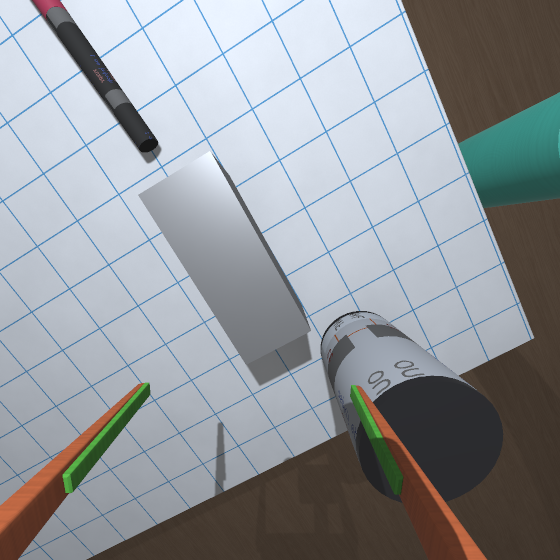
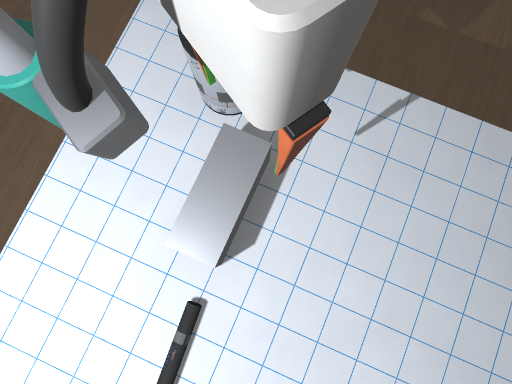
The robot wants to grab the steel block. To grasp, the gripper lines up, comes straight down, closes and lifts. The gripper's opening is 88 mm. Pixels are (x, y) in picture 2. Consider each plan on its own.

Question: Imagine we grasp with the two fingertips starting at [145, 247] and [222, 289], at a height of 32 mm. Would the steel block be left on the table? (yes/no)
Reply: yes

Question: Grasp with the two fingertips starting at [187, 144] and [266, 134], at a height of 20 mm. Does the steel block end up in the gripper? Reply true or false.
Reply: false
